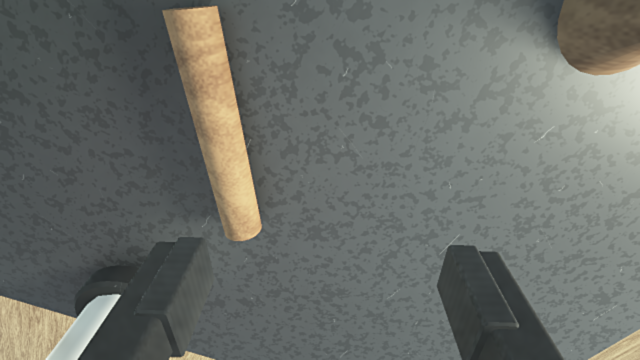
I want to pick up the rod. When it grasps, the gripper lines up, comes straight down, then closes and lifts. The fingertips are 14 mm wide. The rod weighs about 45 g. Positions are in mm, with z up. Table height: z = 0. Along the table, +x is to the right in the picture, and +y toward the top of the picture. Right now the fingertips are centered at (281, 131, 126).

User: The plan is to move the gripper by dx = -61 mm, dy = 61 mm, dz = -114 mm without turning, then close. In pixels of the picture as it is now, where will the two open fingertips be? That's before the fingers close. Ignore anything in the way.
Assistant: (142, 0) and (274, 1)

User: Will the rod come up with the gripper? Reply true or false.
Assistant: true

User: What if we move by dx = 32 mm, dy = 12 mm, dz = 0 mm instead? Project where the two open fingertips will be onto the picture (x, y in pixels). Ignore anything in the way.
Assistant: (322, 228) and (574, 235)

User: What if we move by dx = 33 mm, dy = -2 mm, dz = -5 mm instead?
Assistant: (326, 255) and (547, 262)

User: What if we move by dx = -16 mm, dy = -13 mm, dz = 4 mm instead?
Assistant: (159, 298) and (380, 305)

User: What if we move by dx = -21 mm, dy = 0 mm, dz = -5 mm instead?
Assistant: (149, 244) and (366, 251)

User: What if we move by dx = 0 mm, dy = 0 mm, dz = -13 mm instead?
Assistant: (224, 229) and (429, 235)

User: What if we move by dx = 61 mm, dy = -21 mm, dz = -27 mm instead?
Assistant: (398, 251) and (572, 257)

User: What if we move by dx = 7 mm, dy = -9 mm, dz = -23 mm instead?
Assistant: (255, 230) and (438, 235)

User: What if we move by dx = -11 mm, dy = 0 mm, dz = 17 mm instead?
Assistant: (146, 307) and (416, 316)
